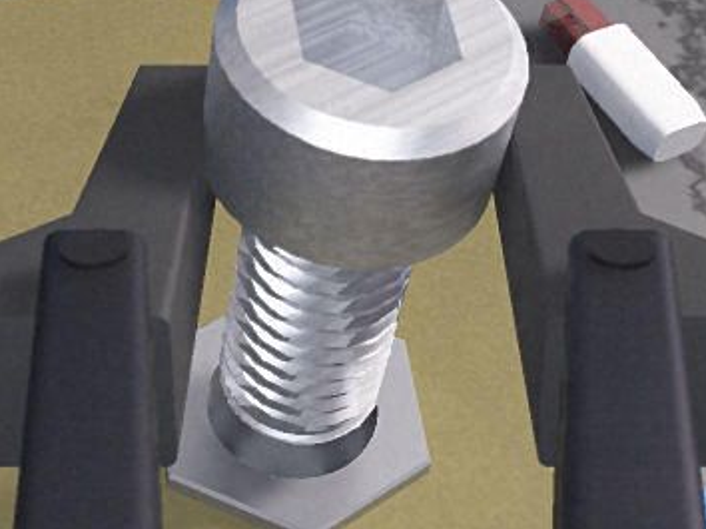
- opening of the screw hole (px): (292, 403)
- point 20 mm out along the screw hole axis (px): (318, 279)

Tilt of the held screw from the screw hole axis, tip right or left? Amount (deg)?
0 deg

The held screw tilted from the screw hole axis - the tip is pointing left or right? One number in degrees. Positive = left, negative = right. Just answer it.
0
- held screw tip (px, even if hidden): (298, 379)
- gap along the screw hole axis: 5 mm

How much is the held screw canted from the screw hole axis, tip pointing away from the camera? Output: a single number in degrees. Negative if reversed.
0

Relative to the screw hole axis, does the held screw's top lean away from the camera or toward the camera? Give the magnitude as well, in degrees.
0 deg
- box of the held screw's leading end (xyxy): [223, 319, 371, 442]

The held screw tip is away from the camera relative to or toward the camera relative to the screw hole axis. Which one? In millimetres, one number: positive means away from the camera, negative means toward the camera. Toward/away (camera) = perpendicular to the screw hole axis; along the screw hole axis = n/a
-1
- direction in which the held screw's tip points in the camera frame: [-0.15, 0.68, 0.72]
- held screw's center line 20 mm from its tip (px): (326, 249)
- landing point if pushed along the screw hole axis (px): (291, 408)
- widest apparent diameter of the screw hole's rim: 172 px
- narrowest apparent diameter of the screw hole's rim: 143 px
